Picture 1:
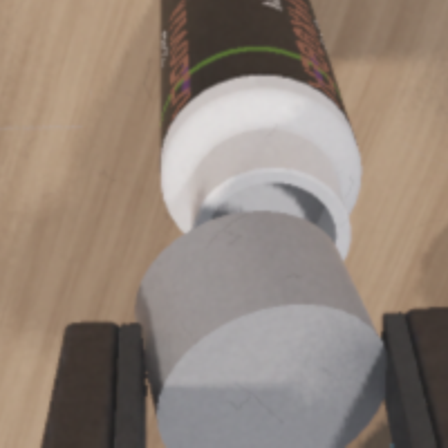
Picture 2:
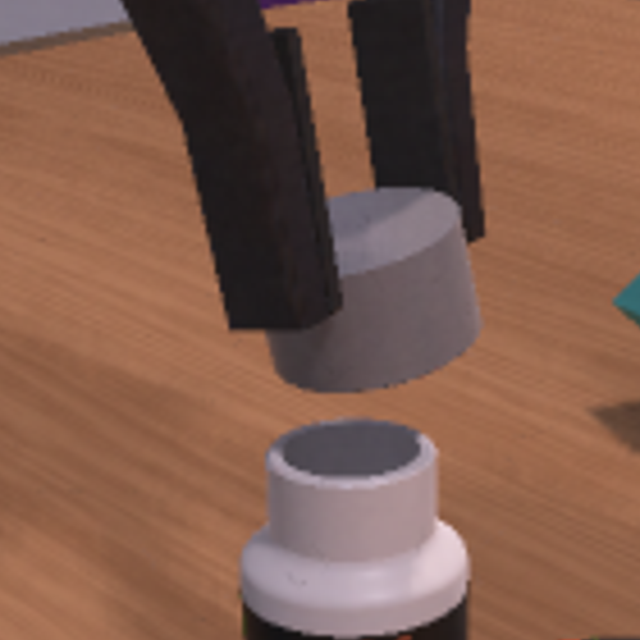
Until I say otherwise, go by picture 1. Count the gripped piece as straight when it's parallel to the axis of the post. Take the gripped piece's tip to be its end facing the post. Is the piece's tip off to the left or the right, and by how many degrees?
The left, 9°
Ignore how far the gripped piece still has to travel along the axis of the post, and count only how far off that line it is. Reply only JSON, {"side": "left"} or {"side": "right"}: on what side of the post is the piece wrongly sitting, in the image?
{"side": "left"}
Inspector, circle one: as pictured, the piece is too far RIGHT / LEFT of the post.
Left
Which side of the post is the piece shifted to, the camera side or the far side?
The camera side, 1.4 mm.
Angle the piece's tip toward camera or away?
away
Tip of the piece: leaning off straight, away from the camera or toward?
Toward
